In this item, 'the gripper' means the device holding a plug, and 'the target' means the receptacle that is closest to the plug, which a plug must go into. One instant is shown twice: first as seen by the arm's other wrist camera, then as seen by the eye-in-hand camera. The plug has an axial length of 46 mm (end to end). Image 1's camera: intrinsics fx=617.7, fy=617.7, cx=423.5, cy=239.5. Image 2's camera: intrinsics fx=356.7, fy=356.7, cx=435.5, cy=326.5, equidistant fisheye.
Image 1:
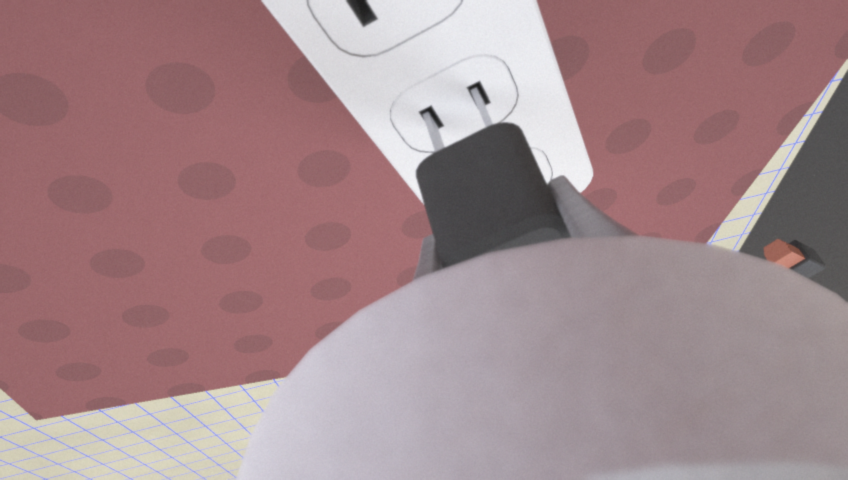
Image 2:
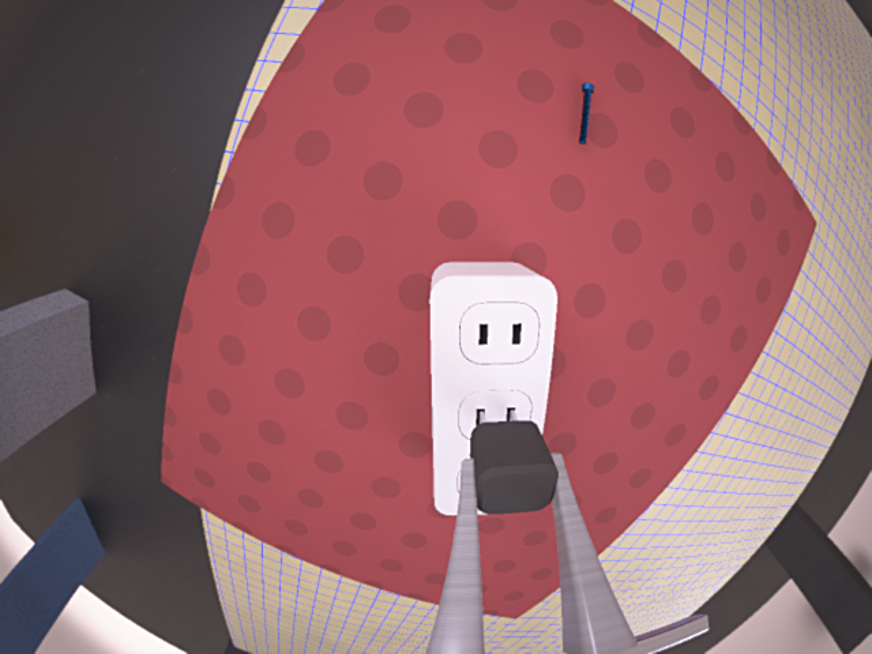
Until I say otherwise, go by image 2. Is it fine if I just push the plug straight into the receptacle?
Yes. It's lined up and straight, so push it straight in.
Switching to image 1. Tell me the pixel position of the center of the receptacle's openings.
(455, 107)
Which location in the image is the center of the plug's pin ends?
(453, 108)
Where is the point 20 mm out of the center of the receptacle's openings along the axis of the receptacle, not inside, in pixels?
(478, 167)
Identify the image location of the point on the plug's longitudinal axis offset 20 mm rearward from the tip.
(476, 168)
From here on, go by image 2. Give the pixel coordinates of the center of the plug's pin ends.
(496, 416)
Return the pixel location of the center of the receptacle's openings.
(495, 416)
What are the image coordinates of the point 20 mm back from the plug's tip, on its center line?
(504, 445)
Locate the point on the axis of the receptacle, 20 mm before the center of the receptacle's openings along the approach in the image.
(503, 445)
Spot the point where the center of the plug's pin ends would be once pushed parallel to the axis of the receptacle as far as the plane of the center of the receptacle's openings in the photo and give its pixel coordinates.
(496, 416)
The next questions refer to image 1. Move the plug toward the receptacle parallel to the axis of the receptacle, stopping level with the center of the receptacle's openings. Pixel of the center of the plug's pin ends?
(453, 108)
